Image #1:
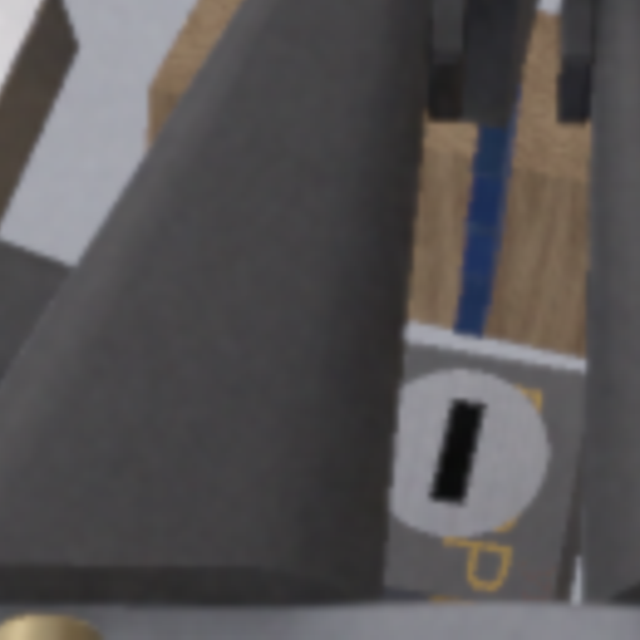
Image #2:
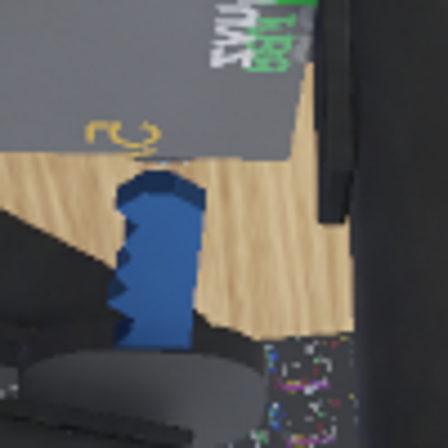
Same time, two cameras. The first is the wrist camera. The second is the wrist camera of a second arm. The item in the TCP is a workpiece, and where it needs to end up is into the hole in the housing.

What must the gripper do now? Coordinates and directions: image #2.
It's lined up and straight, so slide it straight in.
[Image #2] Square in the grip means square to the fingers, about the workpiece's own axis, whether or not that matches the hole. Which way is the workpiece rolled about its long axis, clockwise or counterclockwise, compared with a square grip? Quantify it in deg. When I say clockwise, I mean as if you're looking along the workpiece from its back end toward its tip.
8° clockwise
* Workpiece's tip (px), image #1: (473, 319)
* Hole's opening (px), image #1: (458, 451)
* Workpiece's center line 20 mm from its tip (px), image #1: (495, 142)
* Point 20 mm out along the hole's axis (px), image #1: (477, 293)
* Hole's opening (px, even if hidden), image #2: (165, 81)
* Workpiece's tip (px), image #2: (159, 182)
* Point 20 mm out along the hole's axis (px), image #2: (155, 200)
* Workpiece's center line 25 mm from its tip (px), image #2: (149, 309)
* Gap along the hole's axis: 16.6 mm
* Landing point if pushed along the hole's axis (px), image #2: (167, 82)
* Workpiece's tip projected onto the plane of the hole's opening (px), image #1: (457, 448)
